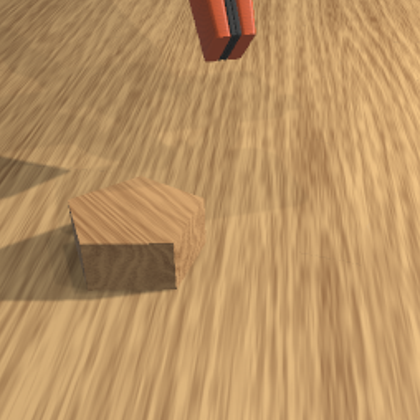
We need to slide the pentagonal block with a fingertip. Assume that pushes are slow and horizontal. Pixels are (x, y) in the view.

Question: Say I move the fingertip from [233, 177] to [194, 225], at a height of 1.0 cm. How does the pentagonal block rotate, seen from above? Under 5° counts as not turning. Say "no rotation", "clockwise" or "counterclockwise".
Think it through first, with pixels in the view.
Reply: In the view, it goes mostly down.
The center of mass is at [136, 233]. Projected to the push's height, it's at [135, 227].
The push's line passes right of the center of mass.
Pushing down, right of the center of mass, turns it clockwise.
Answer: clockwise
